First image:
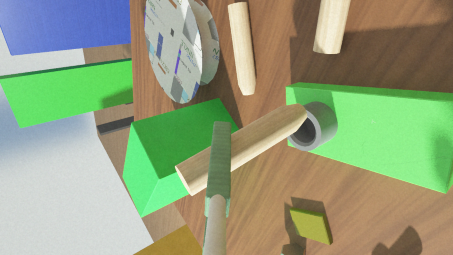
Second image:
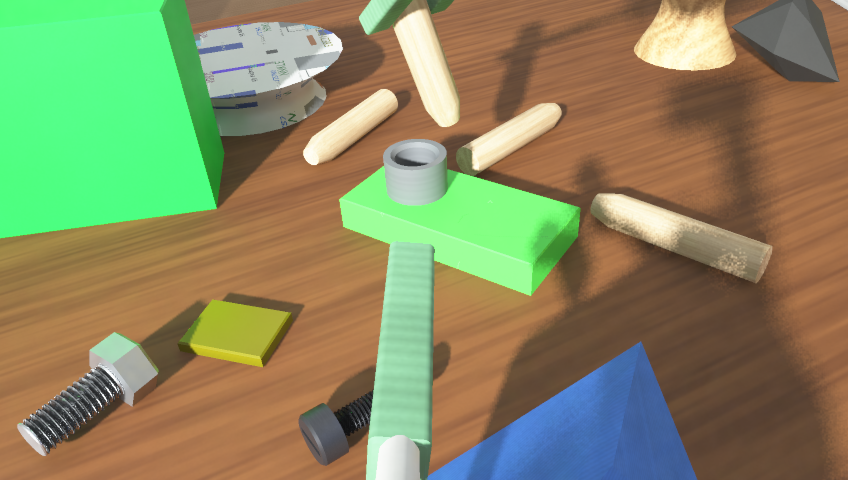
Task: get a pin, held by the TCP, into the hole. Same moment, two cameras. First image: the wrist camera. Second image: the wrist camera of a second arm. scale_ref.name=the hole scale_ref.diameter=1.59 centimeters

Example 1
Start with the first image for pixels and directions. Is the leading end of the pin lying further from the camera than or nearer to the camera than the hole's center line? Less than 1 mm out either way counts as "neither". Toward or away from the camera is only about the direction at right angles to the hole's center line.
nearer
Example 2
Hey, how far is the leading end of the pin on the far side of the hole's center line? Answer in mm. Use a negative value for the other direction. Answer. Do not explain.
-13.1
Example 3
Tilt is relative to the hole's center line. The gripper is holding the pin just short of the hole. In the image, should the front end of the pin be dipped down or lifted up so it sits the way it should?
down
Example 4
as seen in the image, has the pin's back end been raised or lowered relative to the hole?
it's been lowered.
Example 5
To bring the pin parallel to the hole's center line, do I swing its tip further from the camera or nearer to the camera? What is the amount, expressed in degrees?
16 degrees further
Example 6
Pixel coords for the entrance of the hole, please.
(301, 129)
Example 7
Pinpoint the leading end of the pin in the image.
(300, 111)
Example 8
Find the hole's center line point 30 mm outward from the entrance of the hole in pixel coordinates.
(262, 148)
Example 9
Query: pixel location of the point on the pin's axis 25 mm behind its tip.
(259, 135)
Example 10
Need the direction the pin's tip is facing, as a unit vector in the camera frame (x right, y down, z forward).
[0.83, -0.46, 0.33]
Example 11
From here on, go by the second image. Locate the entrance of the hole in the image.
(414, 153)
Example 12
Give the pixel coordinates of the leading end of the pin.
(449, 120)
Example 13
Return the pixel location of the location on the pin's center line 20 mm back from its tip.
(432, 75)
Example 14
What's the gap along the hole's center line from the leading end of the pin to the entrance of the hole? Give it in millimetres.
9.7 mm
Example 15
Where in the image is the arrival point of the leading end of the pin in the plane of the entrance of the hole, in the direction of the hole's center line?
(449, 142)
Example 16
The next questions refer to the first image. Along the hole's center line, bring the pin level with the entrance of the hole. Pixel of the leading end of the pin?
(312, 106)
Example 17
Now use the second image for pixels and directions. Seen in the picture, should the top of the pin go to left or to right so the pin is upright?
right
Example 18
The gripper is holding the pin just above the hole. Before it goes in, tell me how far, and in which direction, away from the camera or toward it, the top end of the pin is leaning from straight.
5 degrees, toward the camera
